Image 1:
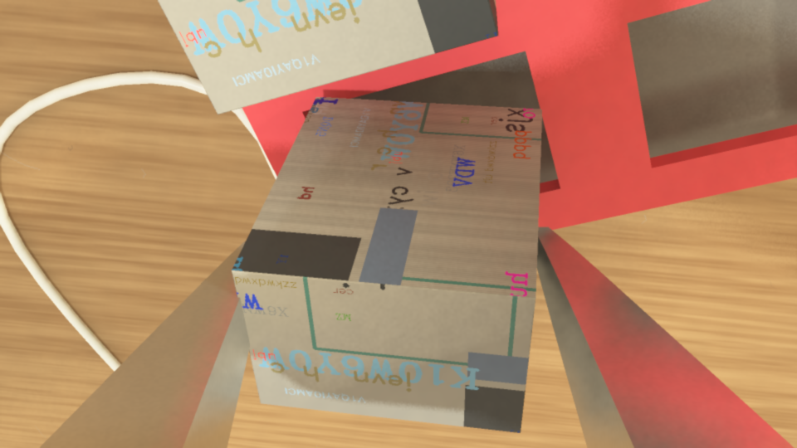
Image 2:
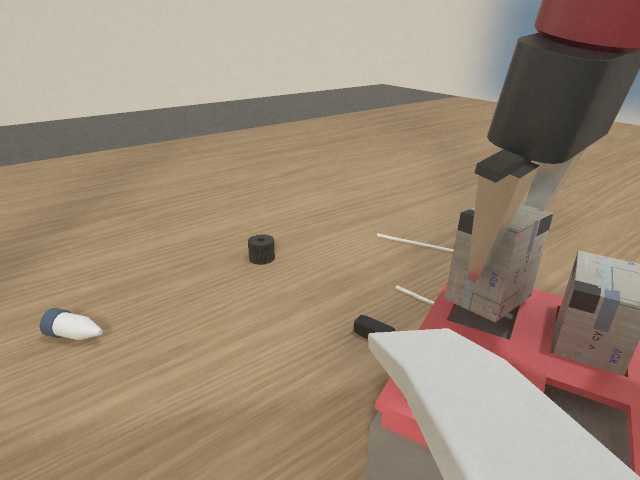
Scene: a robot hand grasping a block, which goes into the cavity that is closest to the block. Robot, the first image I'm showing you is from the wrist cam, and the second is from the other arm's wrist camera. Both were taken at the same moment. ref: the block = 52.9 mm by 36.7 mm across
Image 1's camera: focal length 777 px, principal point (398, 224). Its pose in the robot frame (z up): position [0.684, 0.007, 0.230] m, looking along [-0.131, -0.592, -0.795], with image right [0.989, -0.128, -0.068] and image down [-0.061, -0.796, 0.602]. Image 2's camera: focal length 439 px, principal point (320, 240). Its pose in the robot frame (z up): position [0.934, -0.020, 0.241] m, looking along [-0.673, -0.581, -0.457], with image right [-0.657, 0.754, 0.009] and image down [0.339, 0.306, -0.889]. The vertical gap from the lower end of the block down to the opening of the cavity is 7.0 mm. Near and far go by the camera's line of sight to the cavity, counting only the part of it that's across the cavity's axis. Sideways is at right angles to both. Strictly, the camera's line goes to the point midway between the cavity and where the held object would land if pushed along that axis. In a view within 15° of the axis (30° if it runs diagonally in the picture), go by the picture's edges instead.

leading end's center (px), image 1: (427, 167)
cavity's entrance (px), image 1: (434, 151)
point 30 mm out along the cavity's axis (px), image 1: (429, 222)
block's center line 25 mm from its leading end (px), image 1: (412, 231)
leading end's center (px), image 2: (488, 297)
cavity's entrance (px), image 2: (485, 307)
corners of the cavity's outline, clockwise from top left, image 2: (466, 280), (522, 295), (509, 339), (446, 319)
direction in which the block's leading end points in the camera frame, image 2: [-0.06, 0.92, 0.38]
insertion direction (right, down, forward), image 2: [-0.01, 0.89, 0.46]
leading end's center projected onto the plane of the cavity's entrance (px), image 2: (486, 306)
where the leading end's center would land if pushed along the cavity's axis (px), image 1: (428, 152)

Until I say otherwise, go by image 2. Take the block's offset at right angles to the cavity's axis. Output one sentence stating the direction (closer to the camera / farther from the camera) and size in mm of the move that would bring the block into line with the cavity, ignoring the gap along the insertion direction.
Move it 1.5 mm closer to the camera.

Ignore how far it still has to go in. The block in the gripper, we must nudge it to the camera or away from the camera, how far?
To the camera, 1.5 mm.

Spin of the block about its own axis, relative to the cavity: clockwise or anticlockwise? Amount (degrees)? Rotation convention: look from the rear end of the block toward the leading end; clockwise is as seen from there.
17° clockwise

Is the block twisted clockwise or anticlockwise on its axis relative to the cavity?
clockwise

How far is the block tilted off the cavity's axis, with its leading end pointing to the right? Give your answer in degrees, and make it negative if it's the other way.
-1

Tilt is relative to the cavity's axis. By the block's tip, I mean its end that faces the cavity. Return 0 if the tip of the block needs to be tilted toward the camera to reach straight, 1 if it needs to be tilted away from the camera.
1

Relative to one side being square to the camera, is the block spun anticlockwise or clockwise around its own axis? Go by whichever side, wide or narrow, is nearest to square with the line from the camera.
clockwise
